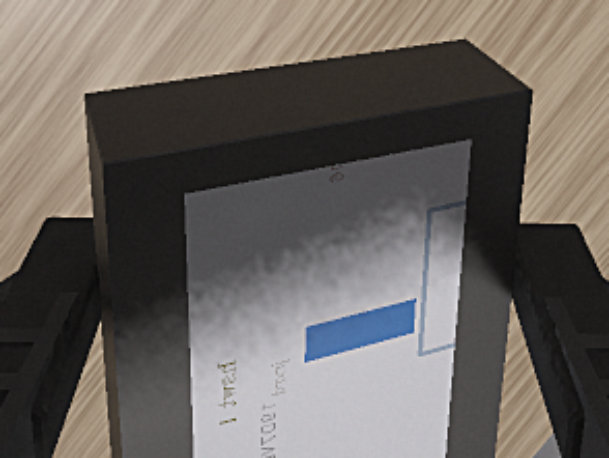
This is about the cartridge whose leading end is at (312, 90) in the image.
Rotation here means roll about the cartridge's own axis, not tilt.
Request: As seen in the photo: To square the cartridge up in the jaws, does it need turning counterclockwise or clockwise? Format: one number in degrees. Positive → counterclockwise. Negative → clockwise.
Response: -21
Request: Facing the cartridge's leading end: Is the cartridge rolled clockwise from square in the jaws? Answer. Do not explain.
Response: no
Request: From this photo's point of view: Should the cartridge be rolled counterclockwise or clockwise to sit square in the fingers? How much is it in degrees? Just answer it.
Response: 21° clockwise
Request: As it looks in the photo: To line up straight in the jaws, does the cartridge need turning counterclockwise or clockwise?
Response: clockwise
